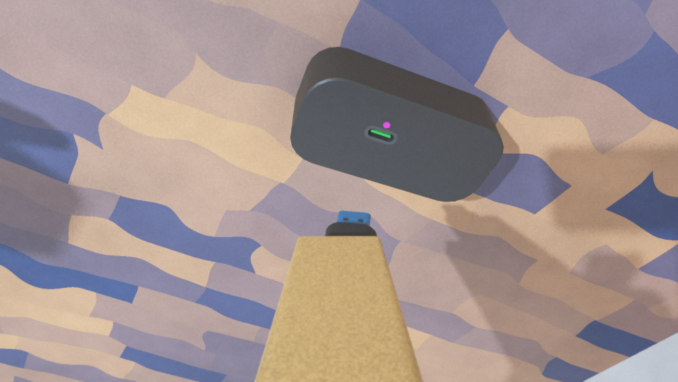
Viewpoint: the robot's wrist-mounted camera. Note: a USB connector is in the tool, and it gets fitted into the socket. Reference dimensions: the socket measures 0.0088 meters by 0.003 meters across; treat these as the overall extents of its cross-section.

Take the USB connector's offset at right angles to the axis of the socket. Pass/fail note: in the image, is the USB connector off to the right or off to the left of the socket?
Off to the left
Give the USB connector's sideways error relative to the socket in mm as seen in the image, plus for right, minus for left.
-9.0 mm
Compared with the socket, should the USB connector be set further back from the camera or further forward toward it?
Further back
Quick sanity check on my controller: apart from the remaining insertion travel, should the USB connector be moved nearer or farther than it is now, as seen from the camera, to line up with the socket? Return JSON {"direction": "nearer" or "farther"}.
{"direction": "farther"}
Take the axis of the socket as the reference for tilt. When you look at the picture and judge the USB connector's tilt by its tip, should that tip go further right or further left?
The tip should go further left.
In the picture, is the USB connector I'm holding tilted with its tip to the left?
No
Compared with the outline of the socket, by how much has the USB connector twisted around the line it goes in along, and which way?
Anticlockwise, 21°.
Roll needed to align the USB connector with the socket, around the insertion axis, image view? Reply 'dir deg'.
cw 21
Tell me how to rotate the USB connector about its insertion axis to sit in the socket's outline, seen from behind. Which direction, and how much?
Clockwise, 21 degrees
